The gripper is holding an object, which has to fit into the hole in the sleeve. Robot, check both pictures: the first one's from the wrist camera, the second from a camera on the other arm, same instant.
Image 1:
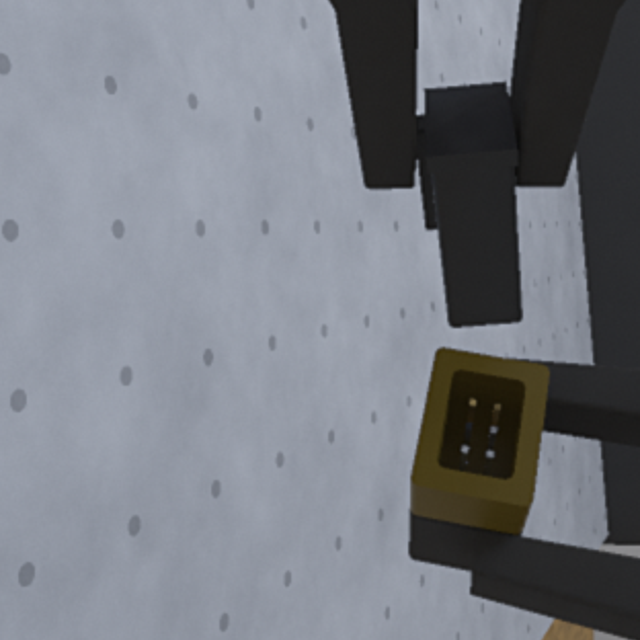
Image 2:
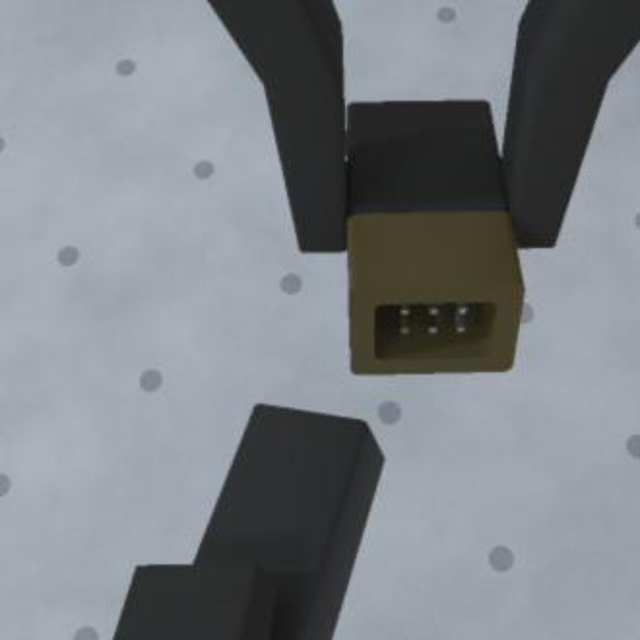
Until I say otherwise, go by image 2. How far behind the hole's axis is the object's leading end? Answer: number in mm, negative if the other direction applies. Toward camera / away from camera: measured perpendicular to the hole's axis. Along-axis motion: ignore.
2.2

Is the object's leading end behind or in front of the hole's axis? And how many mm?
behind, 2.2 mm

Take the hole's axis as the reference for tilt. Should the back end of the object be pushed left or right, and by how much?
Right, 17.8°

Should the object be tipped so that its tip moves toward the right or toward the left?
Its tip should move toward the left.

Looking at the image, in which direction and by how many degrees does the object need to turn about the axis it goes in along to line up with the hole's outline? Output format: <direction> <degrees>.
clockwise 12.1

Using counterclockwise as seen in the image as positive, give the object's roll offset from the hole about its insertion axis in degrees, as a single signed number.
12.1

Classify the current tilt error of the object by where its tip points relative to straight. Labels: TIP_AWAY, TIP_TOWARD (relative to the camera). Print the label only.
TIP_TOWARD

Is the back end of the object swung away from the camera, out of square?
Yes

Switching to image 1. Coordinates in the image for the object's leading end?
[482, 292]

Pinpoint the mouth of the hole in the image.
[482, 422]

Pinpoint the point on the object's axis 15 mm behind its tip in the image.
[474, 188]

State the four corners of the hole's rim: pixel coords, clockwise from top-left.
[453, 368], [527, 381], [513, 481], [435, 466]

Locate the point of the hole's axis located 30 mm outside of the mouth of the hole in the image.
[504, 298]

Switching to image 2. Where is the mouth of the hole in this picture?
[434, 332]

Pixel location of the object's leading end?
[321, 430]

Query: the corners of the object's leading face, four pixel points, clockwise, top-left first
[252, 400], [368, 419], [388, 458], [279, 439]

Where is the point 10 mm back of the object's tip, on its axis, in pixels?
[287, 527]

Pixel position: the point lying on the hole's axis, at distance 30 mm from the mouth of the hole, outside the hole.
[460, 616]

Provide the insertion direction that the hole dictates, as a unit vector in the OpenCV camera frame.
[-0.04, -0.70, 0.71]

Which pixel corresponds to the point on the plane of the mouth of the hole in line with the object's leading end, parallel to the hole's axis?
[322, 349]

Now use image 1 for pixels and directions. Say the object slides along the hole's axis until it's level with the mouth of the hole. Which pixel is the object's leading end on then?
[477, 331]

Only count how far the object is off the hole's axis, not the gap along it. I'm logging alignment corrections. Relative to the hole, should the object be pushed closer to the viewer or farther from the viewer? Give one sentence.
It should be pushed closer to the viewer.
